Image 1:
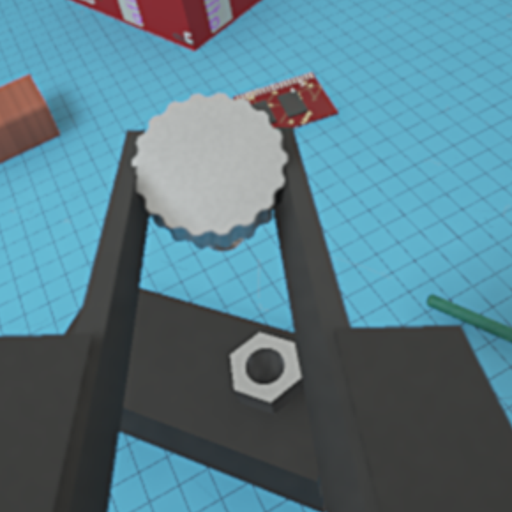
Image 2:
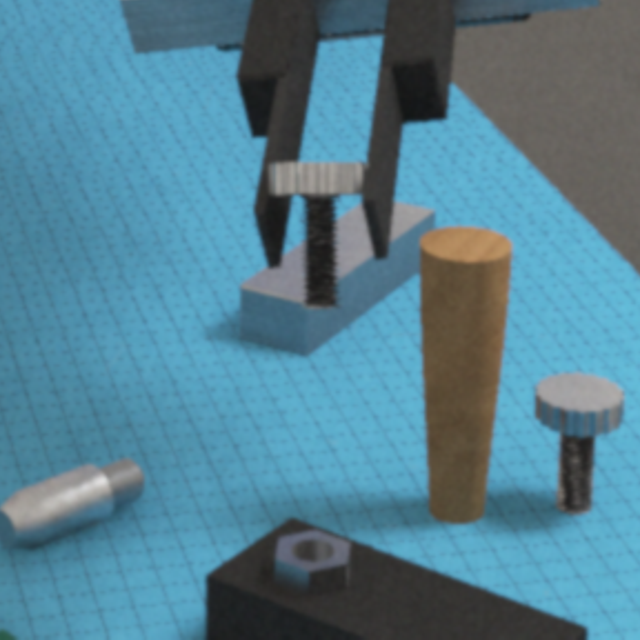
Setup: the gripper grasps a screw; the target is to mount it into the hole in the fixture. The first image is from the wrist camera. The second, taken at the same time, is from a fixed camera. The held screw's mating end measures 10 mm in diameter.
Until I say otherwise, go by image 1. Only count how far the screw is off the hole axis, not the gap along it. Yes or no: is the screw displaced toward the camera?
Yes
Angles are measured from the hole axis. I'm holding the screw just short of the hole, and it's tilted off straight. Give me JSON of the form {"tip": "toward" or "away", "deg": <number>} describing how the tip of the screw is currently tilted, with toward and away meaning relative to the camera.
{"tip": "away", "deg": 23}
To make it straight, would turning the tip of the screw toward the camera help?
Yes
